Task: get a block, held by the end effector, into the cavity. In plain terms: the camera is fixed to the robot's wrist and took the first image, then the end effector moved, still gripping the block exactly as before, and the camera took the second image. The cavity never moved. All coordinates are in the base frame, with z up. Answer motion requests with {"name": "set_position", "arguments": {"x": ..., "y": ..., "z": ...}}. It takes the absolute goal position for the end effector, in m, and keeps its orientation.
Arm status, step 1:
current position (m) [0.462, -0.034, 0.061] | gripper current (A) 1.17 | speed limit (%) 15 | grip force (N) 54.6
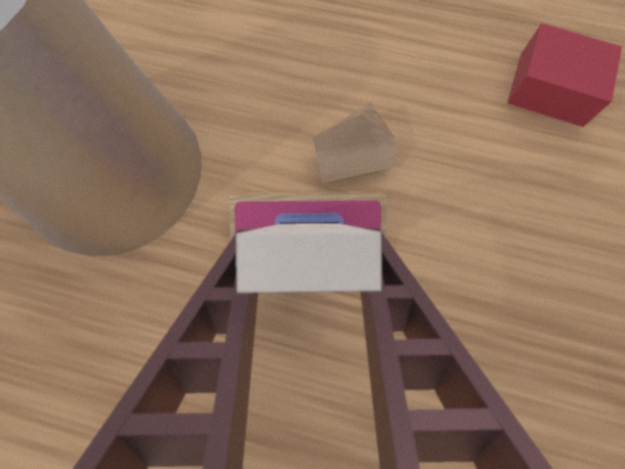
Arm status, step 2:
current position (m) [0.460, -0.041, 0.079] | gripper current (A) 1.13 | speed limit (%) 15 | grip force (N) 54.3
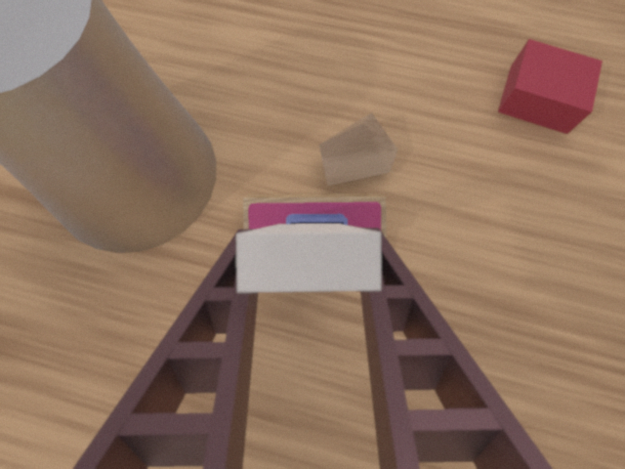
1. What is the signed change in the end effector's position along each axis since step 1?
[-0.002, -0.007, 0.018]
